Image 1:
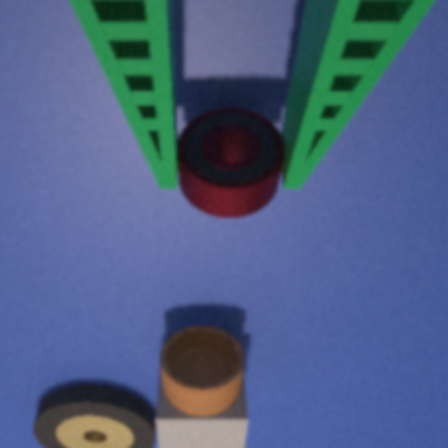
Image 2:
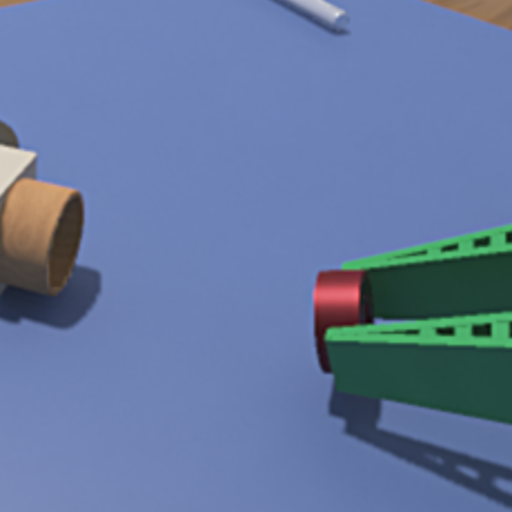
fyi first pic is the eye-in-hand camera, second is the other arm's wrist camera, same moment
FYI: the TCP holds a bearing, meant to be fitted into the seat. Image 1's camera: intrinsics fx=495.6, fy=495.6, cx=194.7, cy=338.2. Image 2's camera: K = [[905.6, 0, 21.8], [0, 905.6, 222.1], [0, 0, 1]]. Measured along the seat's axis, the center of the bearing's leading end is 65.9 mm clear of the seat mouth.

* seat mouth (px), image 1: [202, 355]
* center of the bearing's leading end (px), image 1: [228, 177]
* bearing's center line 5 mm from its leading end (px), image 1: [229, 161]
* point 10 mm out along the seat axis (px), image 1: [202, 335]
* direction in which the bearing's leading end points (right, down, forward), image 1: [0.00, 0.40, 0.92]
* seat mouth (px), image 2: [66, 243]
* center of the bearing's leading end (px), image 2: [323, 321]
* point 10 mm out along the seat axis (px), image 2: [103, 252]
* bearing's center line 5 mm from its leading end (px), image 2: [346, 321]
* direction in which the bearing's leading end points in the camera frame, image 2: [-0.88, 0.05, 0.47]
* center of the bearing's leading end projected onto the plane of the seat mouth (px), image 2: [58, 254]
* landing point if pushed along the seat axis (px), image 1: [218, 355]
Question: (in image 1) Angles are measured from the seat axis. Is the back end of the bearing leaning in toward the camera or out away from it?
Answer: toward
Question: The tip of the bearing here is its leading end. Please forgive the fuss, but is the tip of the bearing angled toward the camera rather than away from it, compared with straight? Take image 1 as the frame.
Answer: No
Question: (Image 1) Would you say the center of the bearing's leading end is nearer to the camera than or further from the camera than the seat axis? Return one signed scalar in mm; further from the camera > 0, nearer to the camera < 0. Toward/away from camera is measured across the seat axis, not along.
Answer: 0
